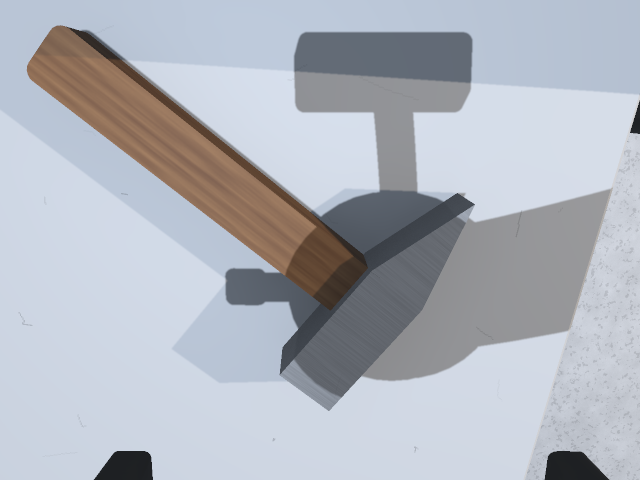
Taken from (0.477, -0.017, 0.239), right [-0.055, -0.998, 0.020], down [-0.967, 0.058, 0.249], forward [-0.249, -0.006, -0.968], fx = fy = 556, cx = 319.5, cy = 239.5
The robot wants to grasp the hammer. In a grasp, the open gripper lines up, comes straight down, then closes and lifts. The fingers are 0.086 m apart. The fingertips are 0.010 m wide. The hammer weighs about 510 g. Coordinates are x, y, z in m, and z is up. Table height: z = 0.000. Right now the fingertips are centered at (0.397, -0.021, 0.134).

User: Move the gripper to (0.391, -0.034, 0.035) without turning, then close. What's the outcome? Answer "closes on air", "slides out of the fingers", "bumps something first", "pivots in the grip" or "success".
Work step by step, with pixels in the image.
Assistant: Open fingertips: (254, 317) and (472, 319)
Their height above the table: 0.035 m
Way in: clear.
Between the pads: nothing. They close 0.008 m short of it.
Answer: closes on air

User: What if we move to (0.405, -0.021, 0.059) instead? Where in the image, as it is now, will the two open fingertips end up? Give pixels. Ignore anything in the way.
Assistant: (208, 308) and (457, 310)

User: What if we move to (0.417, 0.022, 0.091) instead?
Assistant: (32, 321) and (337, 322)
